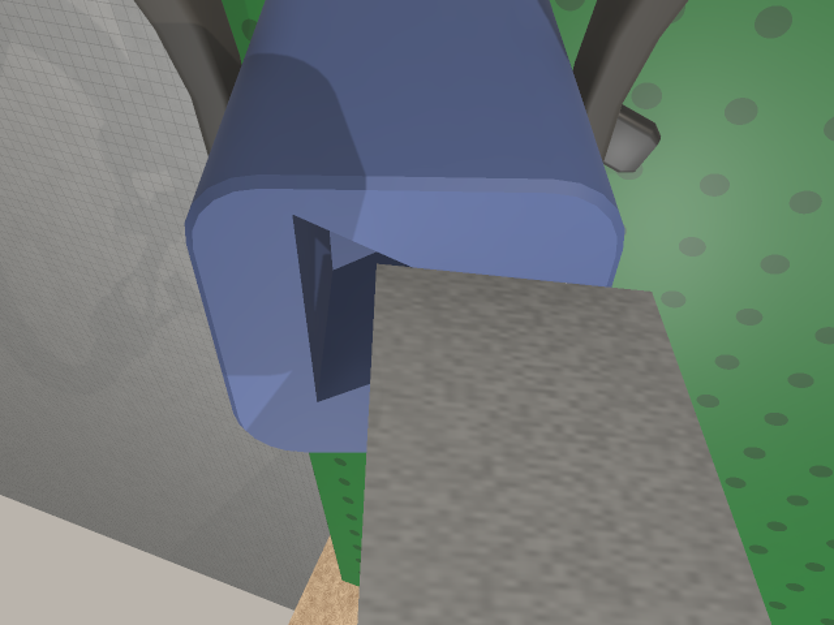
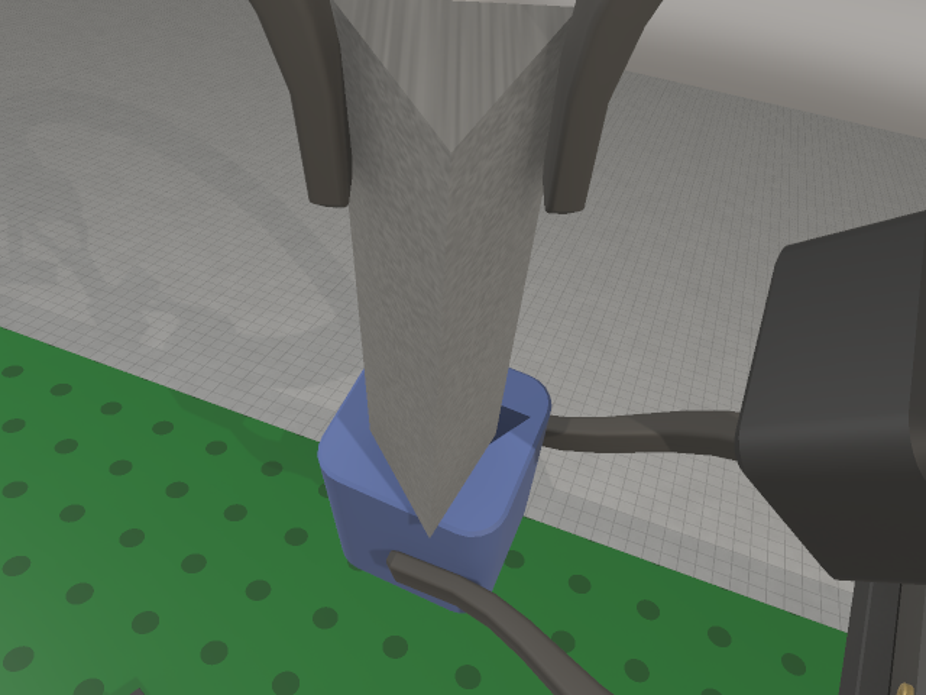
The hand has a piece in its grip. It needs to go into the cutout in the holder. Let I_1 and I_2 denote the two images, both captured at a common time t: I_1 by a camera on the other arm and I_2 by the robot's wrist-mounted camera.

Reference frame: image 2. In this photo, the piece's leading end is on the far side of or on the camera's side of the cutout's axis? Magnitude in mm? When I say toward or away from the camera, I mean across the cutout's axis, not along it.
11 mm to the camera's side

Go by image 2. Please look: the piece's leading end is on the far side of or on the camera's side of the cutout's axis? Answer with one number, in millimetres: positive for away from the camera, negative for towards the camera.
-11

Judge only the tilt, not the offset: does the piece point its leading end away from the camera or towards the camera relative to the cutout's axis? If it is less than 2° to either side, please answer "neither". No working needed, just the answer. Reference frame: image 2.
neither

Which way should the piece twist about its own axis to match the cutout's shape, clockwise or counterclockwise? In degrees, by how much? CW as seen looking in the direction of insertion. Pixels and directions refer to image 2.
23° clockwise

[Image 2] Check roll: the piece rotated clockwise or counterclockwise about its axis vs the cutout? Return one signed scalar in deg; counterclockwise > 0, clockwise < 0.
23

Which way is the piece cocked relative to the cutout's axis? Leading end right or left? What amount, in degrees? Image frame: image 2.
1° left

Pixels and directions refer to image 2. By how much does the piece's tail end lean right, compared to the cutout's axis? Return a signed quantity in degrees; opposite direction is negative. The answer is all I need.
1

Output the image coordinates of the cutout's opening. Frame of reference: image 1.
(384, 322)

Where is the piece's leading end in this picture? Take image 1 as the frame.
(499, 333)

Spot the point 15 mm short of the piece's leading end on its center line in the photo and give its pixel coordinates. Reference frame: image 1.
(514, 454)

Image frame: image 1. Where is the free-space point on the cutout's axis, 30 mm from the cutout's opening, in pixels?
(372, 616)

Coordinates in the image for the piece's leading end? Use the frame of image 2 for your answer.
(431, 465)

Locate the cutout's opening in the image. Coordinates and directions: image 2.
(458, 423)

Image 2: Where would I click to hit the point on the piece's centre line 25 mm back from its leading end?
(434, 409)

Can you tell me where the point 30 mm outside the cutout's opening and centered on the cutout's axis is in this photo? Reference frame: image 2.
(462, 348)

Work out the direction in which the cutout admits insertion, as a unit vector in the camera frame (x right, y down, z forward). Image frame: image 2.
[-0.03, 0.57, 0.82]

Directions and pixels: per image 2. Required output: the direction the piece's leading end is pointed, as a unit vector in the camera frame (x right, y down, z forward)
[-0.05, 0.56, 0.82]

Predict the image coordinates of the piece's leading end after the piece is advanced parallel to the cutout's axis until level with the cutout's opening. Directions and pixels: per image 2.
(431, 467)

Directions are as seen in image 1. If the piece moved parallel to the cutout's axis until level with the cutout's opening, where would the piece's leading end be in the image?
(498, 328)

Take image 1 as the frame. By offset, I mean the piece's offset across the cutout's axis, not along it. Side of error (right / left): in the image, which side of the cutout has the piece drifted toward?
Right

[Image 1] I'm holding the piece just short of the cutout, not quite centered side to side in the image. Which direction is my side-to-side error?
Rightward.
